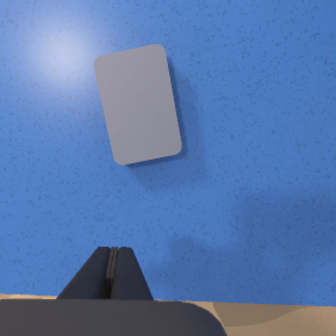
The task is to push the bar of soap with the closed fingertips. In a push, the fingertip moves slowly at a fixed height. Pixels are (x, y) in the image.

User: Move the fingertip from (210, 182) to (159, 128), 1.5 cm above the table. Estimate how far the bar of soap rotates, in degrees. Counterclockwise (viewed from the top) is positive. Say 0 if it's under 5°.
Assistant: 0
